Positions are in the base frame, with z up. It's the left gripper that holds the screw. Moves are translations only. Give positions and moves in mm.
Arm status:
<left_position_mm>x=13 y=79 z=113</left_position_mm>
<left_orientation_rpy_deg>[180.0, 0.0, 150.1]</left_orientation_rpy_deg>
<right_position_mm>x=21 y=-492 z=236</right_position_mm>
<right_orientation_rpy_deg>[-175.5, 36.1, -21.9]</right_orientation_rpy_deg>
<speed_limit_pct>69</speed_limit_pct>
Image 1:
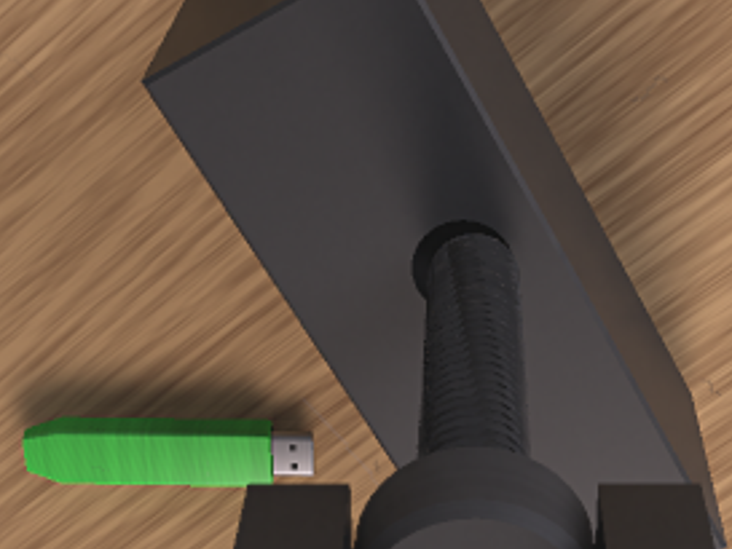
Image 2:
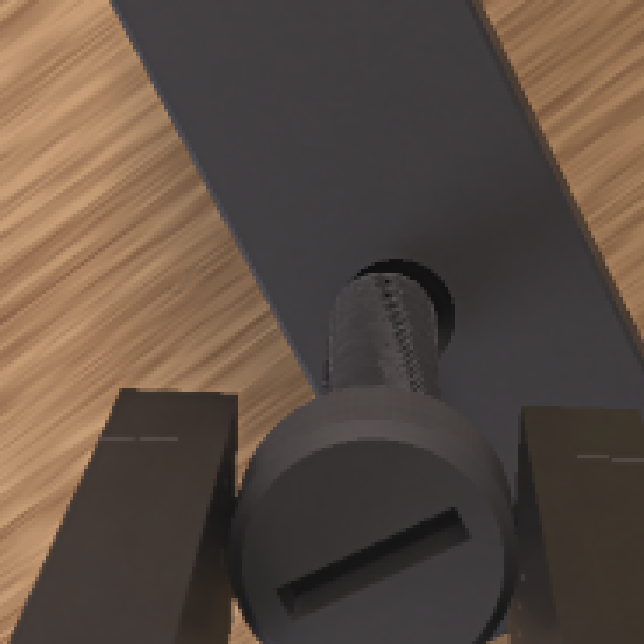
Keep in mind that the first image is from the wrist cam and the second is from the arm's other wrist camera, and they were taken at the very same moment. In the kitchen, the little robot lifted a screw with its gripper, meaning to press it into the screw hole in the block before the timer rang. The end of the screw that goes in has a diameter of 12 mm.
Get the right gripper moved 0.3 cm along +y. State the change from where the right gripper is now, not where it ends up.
x=0 y=3 z=0
